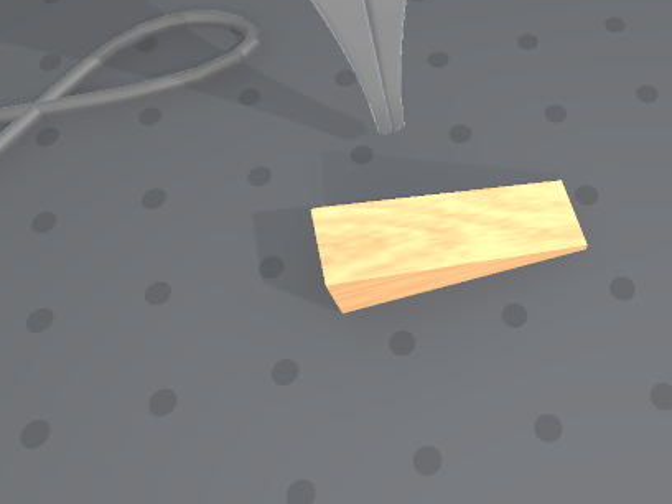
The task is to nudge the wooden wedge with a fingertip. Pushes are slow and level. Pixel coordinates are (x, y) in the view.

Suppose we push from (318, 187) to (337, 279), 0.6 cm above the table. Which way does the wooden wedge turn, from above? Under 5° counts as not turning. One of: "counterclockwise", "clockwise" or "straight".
counterclockwise
